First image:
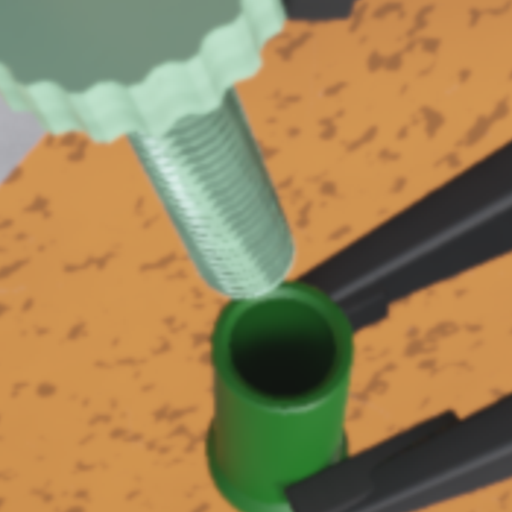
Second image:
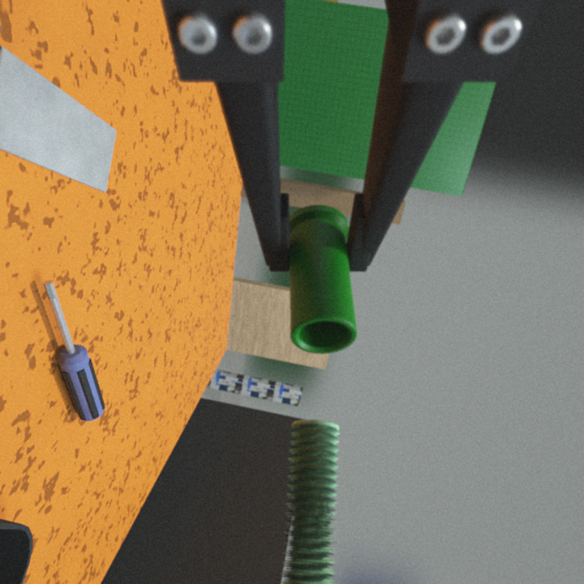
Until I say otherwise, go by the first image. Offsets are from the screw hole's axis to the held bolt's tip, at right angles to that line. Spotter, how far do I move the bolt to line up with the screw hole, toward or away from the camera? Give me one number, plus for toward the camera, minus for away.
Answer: +1 mm
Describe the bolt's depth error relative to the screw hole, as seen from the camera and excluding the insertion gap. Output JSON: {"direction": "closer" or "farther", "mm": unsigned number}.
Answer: {"direction": "farther", "mm": 1}
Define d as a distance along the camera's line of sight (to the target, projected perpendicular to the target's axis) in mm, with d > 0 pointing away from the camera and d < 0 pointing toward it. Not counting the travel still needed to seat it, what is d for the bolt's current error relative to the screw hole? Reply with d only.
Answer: 1
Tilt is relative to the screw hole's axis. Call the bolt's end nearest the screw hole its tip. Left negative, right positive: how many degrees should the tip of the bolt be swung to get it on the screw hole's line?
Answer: -11.3°
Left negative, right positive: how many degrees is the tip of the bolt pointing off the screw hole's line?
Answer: 11.3°
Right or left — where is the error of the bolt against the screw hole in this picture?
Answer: Left
